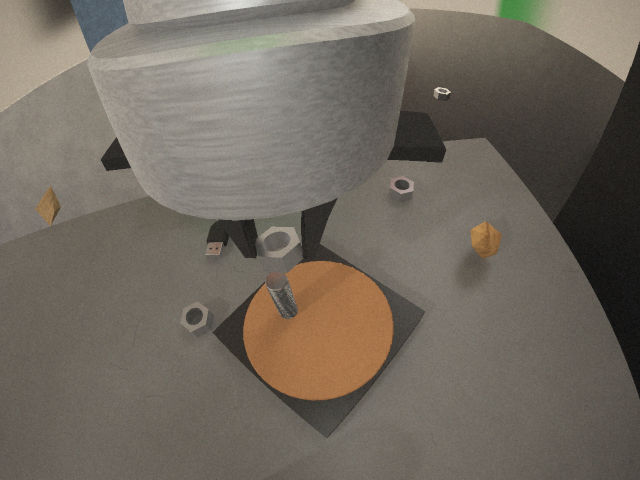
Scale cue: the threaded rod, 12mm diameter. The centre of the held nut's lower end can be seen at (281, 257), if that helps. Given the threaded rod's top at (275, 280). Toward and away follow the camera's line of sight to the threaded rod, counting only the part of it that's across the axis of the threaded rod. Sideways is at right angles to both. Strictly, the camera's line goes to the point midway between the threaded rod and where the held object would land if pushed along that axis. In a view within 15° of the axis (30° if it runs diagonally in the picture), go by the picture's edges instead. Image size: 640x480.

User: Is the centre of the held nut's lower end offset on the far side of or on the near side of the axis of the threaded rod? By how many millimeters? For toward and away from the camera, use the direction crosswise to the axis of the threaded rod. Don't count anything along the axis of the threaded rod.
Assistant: far side, 0.9 mm
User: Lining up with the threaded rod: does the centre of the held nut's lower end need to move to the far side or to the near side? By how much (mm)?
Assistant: near side, 0.9 mm
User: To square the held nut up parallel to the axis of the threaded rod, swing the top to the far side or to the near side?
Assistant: near side
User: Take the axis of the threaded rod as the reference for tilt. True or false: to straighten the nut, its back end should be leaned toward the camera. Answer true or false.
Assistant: true
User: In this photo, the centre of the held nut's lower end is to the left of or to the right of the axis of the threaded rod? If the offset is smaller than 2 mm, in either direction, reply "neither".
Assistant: right
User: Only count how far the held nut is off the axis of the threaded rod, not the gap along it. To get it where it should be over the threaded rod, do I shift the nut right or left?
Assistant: left
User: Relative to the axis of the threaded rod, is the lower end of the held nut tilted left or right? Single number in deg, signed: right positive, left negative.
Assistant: 0.8
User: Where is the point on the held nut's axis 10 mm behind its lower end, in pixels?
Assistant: (276, 241)
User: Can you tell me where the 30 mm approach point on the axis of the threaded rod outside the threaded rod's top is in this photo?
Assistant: (262, 245)
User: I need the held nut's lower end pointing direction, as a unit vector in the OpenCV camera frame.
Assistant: [0.16, 0.73, 0.67]
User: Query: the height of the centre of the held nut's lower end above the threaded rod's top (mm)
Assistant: 15.8 mm
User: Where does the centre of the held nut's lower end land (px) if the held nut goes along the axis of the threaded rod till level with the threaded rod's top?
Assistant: (287, 274)
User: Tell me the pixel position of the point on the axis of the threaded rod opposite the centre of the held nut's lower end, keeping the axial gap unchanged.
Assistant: (269, 263)
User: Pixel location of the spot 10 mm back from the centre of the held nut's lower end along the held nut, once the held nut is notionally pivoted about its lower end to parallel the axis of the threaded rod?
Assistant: (277, 244)
